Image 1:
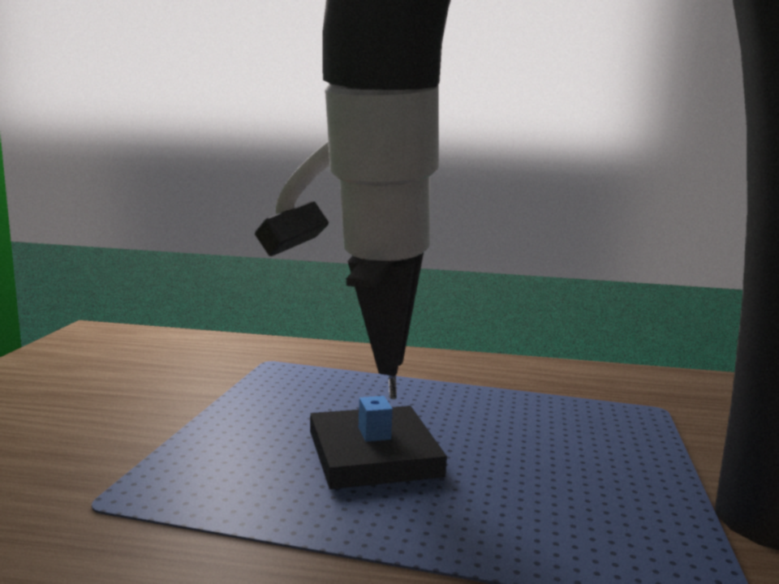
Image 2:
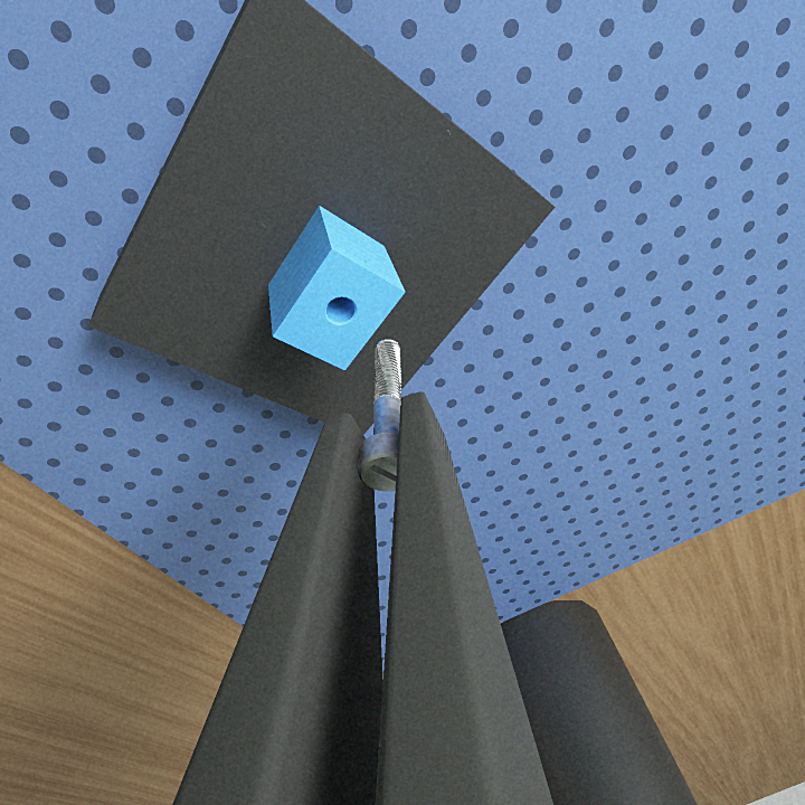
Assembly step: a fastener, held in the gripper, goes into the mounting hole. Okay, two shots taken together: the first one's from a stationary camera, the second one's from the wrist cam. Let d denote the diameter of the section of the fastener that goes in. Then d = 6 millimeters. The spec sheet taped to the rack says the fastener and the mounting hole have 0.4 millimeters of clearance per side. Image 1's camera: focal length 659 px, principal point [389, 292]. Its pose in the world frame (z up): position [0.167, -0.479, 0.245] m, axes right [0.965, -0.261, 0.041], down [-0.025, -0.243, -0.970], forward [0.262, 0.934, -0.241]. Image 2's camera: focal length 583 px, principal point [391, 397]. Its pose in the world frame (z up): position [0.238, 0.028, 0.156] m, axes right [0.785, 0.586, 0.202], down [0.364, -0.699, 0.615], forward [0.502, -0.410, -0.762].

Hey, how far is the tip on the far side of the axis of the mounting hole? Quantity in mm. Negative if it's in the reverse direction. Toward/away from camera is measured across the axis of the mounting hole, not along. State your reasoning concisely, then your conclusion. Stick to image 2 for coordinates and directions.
Image 2: tip at [387, 348], mounting hole at [340, 311]
Image 1: tip at [393, 397], mounting hole at [375, 402]
Let g be the gap along the axis, d the offset away from image 2's camera, and s the offset to the right in image 2
s ≈ 7.8 mm
In image 2 it looks 11.3 mm out along the axis: 0.51 g + 0.86 d - 0.05 s = 11.3
In image 1 it looks 4.2 mm out along the axis: 0.92 g - 0.17 d + 0.36 s = 4.2
Solving: g = 3.6 mm, d = 11.4 mm
=> 11.4
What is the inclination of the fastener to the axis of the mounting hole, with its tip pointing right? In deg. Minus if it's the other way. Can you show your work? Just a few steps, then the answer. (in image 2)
Tip at [387, 348]
30 mm back along its center line: [387, 440]
If it were straight, that would be at [417, 431]
The difference has a component of 31.0 px left
At about 5.01 px/mm, that's 31.0 / 5.01 = 6.2 mm
Its back end leans asin(6.2 / 30) = 12° that way, so its tip points right
=> 12
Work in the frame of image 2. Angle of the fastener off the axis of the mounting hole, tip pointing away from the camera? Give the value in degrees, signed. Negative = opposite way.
-1
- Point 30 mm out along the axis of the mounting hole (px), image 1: [376, 366]
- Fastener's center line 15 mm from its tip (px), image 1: [392, 381]
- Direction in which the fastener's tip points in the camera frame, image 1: [0.03, 0.90, 0.43]
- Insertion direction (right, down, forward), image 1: [-0.04, 0.97, 0.24]
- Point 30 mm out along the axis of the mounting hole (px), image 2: [362, 390]
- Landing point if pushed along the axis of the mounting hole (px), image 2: [384, 340]
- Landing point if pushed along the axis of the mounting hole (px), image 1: [392, 402]
